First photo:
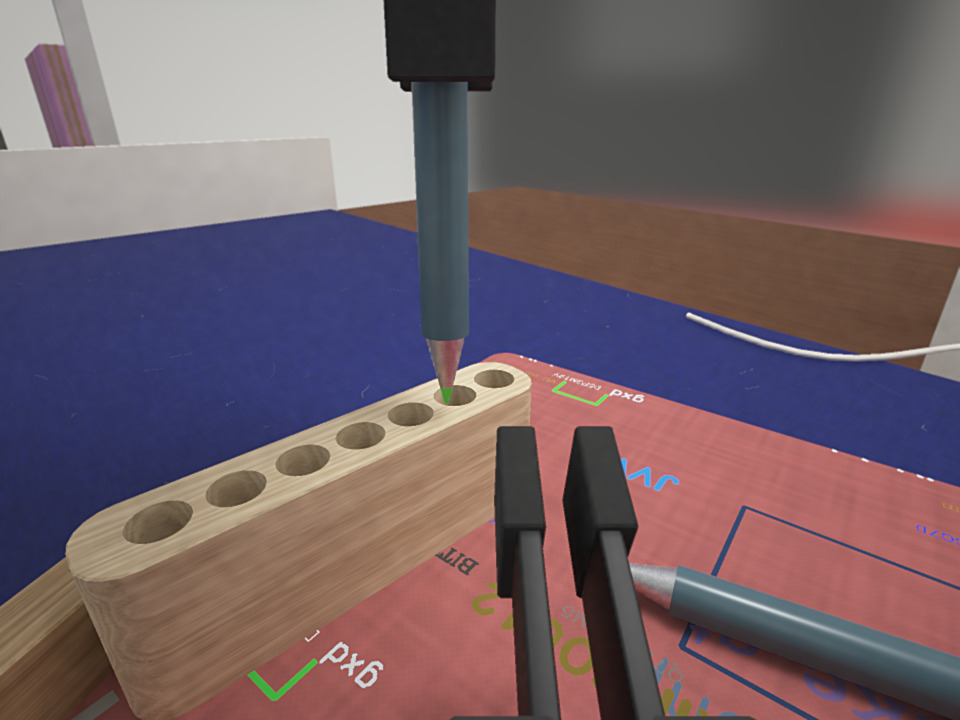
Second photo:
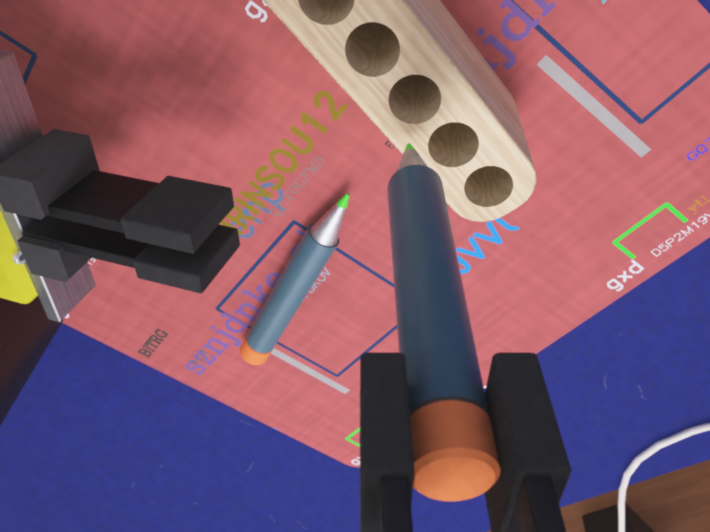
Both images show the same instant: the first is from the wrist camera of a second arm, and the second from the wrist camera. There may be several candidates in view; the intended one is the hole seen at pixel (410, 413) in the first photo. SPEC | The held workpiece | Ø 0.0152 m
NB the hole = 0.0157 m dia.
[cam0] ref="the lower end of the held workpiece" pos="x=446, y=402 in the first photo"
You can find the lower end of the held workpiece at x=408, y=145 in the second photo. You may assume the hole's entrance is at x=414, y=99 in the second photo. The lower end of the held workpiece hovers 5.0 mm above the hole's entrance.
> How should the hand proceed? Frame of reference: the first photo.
Swing the held workpiece's rear end 4° toward the viewer, pivoting on its leading end. Shift the held workpiece 12.2 mm to the left and 2.3 mm away from the viewer. Then push it straight in.
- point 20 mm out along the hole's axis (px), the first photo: x=407, y=360
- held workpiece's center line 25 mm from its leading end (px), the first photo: x=445, y=331
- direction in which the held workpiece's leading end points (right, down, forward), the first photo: [0.00, 0.94, 0.35]
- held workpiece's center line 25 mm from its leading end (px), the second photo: x=415, y=190
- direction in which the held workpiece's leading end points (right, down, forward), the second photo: [0.00, -0.64, 0.77]
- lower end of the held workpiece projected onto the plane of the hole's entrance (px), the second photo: x=409, y=137
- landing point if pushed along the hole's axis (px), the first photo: x=447, y=415
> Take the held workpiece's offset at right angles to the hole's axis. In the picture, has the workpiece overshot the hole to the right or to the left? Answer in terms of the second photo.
It has overshot to the left.
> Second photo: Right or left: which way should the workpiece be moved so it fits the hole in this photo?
right
